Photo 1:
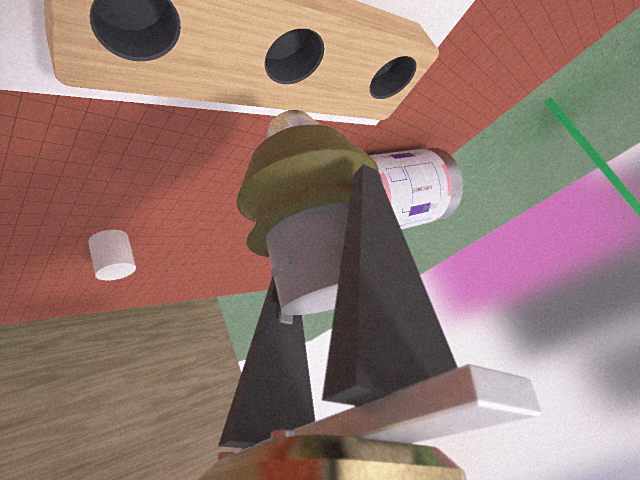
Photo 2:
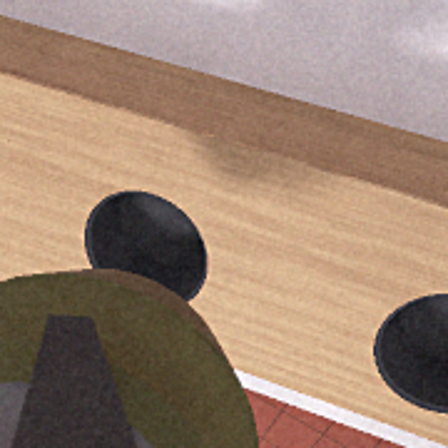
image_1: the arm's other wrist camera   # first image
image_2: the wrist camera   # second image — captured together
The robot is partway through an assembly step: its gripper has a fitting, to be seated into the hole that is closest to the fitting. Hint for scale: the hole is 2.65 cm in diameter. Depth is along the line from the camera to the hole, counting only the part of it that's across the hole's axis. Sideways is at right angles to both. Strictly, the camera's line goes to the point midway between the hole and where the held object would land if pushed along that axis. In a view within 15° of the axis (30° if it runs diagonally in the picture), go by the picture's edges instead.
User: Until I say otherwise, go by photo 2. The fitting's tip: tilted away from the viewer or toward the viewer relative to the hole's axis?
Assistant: away
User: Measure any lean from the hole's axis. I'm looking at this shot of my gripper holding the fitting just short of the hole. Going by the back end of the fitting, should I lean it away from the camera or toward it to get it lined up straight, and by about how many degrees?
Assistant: Away from the camera, 8°
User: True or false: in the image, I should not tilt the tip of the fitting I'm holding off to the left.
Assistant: True
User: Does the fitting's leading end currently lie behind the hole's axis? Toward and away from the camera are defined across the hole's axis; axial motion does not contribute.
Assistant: no
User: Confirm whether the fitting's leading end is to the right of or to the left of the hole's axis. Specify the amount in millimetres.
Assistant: right, 7 mm
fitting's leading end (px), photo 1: [290, 124]
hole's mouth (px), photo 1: [294, 58]
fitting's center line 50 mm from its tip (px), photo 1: [320, 232]
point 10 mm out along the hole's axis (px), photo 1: [303, 73]
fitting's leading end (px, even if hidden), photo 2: [140, 322]
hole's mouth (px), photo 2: [144, 253]
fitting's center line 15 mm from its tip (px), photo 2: [116, 368]
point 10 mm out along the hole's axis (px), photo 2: [125, 278]
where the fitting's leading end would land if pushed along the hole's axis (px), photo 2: [203, 233]
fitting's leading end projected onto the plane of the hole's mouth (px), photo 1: [264, 71]
